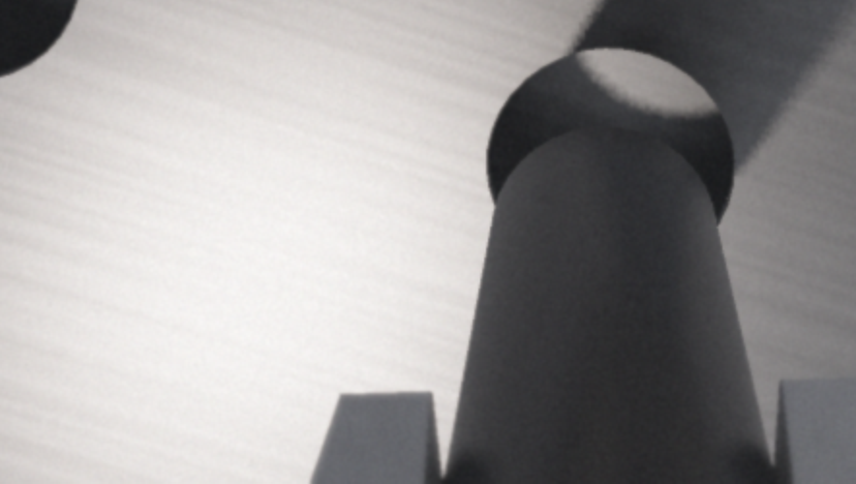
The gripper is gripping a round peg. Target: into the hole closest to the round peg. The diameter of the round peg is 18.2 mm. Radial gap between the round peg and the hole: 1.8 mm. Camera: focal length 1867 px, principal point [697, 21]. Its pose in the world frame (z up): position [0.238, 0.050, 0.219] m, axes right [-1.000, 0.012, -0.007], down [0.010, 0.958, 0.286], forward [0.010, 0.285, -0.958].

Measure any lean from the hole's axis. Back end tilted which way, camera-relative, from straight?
Toward the camera.
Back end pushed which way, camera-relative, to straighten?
Away from the camera.
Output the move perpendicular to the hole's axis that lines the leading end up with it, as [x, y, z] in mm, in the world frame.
[0.1, -0.8, 0.0]
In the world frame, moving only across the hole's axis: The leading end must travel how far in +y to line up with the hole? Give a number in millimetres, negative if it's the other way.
-0.8
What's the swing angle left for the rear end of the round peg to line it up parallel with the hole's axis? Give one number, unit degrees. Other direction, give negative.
3
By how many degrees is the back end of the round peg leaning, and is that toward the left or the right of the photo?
3°, toward the right.
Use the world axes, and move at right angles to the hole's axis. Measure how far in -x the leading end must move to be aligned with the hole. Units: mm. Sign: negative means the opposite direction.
-0.1
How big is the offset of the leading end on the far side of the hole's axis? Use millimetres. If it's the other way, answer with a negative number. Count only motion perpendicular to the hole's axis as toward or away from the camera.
0.8
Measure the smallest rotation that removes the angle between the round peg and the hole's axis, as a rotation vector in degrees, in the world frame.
[-6, 4, 0]
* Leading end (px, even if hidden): [603, 230]
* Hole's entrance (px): [610, 167]
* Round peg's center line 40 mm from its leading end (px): [607, 421]
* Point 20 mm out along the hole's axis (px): [596, 261]
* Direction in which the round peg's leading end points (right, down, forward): [-0.06, -0.18, 0.98]
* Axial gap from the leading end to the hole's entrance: 11.9 mm
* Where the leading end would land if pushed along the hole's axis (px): [611, 176]
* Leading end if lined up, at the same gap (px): [602, 220]
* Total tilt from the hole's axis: 7°
